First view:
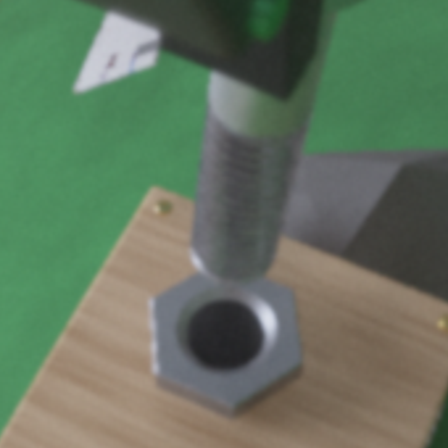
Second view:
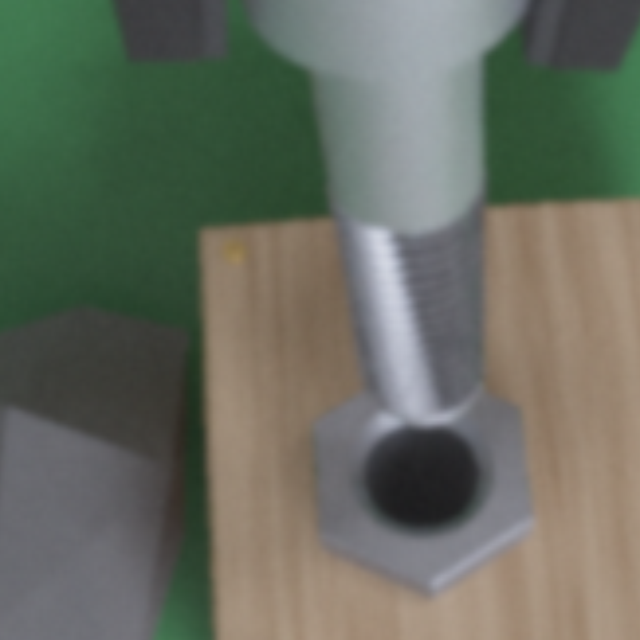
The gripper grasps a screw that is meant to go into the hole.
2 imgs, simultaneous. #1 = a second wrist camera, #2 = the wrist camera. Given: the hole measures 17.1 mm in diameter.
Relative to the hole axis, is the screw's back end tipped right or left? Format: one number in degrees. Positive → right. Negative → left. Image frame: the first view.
5
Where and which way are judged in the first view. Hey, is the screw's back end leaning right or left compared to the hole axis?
right
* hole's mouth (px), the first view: (225, 329)
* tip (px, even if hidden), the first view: (232, 251)
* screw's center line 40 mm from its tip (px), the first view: (259, 108)
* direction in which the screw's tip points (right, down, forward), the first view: [-0.09, 0.42, 0.90]
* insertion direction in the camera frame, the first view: [-0.01, 0.42, 0.91]
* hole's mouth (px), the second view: (421, 469)
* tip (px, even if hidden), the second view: (422, 371)
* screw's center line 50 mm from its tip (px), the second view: (400, 125)
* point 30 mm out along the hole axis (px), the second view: (423, 383)
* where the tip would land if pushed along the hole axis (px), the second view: (421, 462)
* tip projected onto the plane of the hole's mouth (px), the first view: (229, 331)
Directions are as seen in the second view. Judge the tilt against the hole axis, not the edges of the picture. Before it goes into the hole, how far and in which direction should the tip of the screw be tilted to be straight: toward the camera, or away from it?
4° away from the camera
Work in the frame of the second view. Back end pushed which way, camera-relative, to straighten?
Toward the camera.
